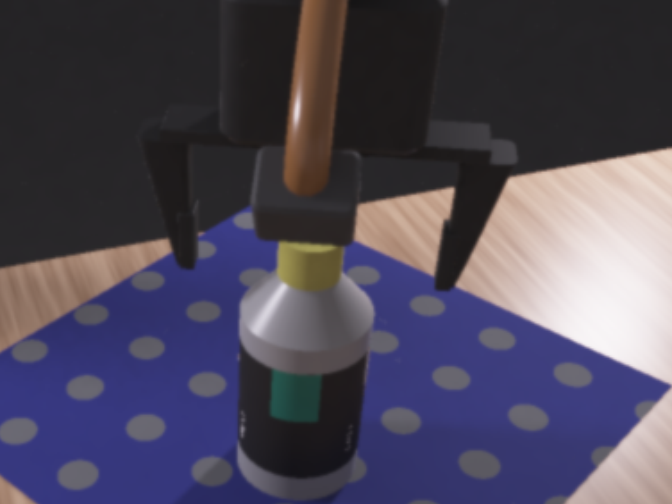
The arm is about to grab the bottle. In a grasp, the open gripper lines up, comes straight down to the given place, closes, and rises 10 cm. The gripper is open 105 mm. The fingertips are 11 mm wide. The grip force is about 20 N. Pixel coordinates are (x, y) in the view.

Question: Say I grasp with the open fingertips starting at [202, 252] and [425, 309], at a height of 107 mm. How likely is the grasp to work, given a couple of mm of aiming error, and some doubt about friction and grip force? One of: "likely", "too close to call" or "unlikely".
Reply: likely
